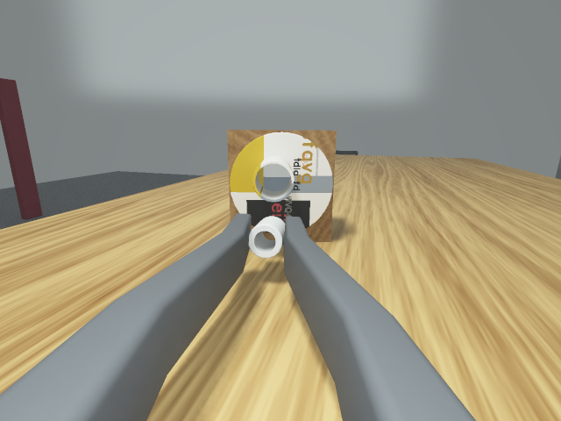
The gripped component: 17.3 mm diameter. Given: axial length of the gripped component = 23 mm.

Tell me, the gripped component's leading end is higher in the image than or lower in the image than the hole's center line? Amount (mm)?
Lower, 27.6 mm
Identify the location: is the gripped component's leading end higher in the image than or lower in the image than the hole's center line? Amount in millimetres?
Lower, 27.6 mm
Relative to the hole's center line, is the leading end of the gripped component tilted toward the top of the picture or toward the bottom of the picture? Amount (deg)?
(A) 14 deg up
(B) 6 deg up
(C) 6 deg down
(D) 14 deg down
C
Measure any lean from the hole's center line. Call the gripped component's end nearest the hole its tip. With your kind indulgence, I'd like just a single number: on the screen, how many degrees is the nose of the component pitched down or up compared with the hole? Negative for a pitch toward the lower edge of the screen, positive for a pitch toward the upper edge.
-6°
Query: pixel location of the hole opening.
(273, 181)
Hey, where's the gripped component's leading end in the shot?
(272, 231)
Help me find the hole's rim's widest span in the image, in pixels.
36 px
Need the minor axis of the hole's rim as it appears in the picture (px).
36 px
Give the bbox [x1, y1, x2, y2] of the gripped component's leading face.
[257, 216, 287, 246]
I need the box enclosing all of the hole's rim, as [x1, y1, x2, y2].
[255, 163, 291, 199]
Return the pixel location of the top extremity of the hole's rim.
(273, 163)
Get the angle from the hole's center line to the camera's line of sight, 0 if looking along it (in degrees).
9 deg
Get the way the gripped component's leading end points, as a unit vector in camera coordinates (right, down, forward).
[0.13, -0.15, 0.98]
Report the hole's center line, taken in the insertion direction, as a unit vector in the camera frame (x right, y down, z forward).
[0.00, -0.25, 0.97]
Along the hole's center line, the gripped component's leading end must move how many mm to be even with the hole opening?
Unclear when looking along the axis: probably 0 to 10 mm. A look from the side would help.
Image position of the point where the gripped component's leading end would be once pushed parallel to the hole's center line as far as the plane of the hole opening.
(272, 229)
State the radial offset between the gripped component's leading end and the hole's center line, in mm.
27.6 mm
